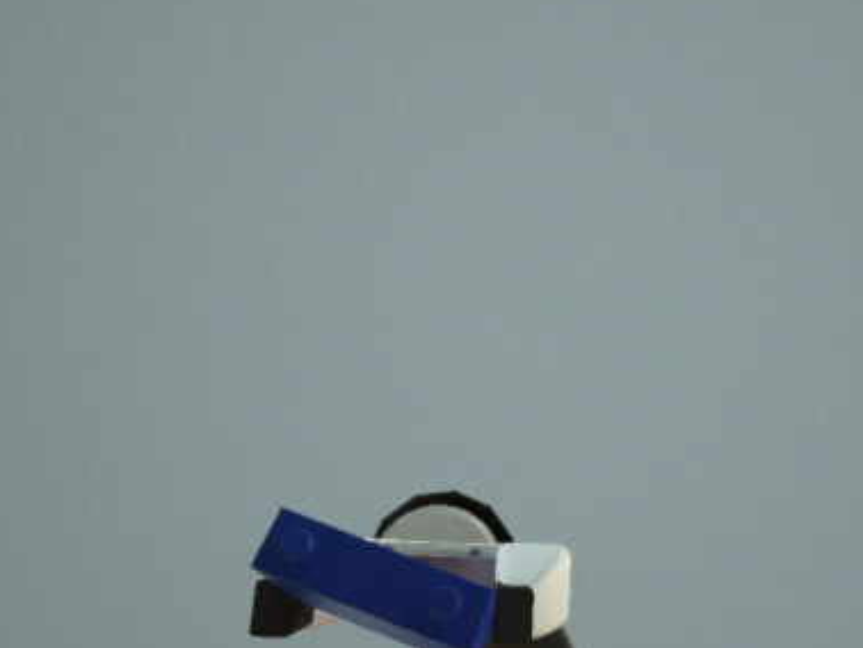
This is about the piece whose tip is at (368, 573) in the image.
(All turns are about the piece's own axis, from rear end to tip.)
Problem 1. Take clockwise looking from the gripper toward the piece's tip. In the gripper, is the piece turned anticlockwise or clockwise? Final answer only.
anticlockwise
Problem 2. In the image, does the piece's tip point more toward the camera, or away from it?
toward
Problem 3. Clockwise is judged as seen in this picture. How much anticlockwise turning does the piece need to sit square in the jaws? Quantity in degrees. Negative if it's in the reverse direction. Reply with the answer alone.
18.5
